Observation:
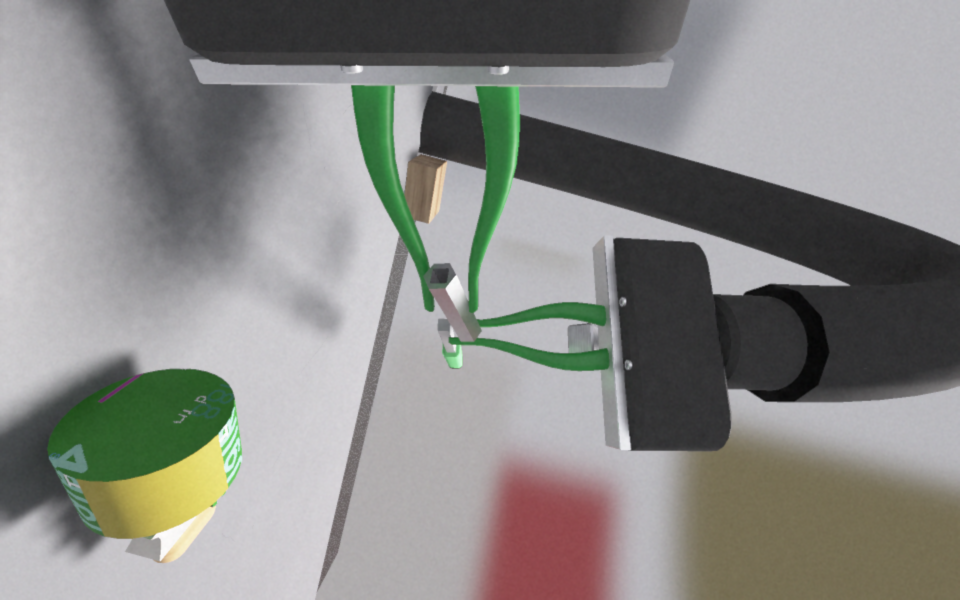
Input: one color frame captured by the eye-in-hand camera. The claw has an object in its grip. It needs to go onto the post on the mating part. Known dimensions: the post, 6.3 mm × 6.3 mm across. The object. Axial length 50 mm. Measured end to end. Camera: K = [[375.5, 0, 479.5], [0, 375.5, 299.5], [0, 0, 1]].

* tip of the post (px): (443, 324)
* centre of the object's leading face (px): (469, 331)
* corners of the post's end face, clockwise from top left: (438, 318), (450, 318), (449, 331), (437, 330)
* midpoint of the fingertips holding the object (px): (451, 308)
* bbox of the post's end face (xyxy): [437, 318, 450, 331]
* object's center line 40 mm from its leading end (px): (446, 289)
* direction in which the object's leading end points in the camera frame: [0.20, 0.49, 0.85]
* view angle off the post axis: 12°
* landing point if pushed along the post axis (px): (469, 332)
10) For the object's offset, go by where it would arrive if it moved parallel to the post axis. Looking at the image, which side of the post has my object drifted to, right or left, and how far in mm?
Right, 13 mm
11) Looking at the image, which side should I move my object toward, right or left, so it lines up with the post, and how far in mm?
Left, 13 mm
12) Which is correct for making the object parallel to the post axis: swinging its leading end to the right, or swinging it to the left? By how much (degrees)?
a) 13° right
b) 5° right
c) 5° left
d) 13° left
d
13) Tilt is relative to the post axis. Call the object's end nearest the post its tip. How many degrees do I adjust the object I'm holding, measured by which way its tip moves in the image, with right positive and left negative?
-13°
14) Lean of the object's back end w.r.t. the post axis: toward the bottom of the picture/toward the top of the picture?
up
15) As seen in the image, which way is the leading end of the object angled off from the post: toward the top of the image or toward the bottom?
bottom
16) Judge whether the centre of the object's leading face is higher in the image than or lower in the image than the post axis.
lower
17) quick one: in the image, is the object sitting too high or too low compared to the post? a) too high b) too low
b
